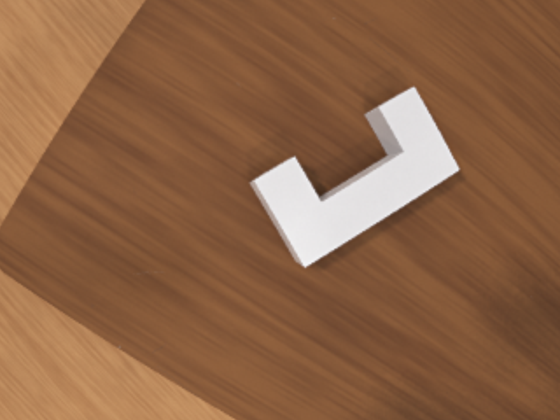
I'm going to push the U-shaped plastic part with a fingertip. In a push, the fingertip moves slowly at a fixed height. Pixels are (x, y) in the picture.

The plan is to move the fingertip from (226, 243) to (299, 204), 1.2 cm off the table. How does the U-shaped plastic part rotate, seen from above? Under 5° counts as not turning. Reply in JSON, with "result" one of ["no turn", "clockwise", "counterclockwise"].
{"result": "no turn"}
